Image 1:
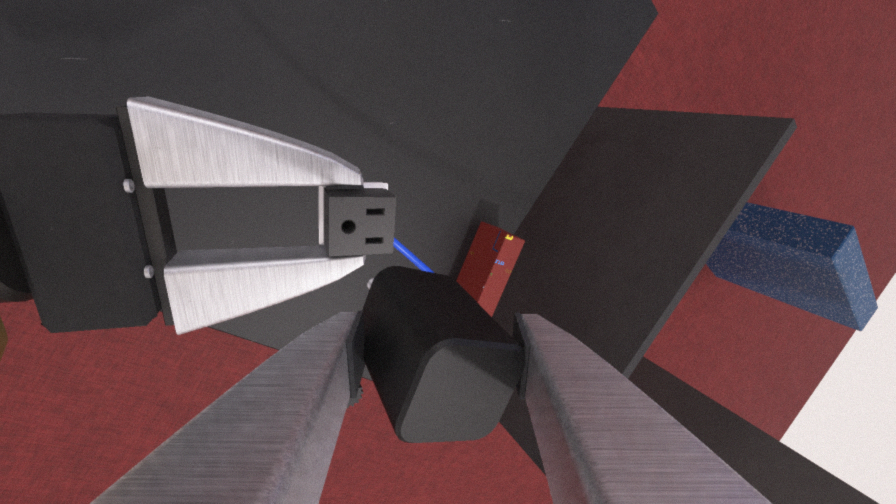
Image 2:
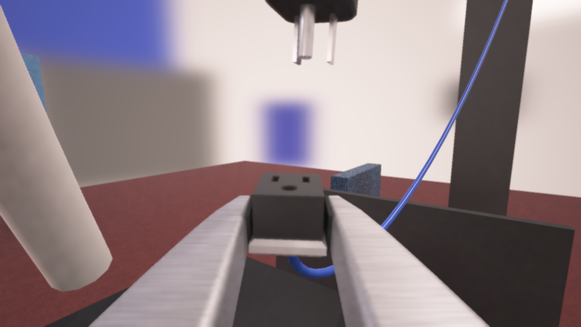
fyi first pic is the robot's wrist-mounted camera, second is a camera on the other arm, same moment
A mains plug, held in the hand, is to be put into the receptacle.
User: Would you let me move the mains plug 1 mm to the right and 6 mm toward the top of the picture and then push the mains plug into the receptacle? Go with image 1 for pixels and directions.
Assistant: No. Swing the mains plug's back end 2° to the left and 3° toward the top of the picture, pivoting on its leading end. Roll it 16° anticlockwise, as seen from its back end. Then make that move, and slide it straight in.
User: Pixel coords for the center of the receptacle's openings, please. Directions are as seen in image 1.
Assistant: (362, 226)
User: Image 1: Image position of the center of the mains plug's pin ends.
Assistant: (390, 286)
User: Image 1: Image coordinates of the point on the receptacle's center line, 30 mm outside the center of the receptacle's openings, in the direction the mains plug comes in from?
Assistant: (380, 251)
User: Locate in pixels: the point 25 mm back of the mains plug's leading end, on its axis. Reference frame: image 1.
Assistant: (417, 326)
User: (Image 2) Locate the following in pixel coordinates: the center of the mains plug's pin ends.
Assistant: (309, 61)
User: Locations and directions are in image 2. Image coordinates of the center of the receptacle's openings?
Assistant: (290, 182)
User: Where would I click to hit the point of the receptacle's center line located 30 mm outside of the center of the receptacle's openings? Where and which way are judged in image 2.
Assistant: (290, 105)
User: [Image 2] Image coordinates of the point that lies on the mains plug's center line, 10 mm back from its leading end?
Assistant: (311, 31)
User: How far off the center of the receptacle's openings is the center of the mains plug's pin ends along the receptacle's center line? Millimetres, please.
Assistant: 45 mm
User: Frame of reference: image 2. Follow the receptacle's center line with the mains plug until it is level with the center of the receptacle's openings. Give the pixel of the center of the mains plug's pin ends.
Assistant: (306, 183)
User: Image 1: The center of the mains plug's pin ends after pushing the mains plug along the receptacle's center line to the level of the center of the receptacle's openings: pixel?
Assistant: (362, 241)
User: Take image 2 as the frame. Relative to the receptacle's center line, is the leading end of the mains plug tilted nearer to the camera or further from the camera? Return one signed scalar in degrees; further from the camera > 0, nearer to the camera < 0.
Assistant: -3
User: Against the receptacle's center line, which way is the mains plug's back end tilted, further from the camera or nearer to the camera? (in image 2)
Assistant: further
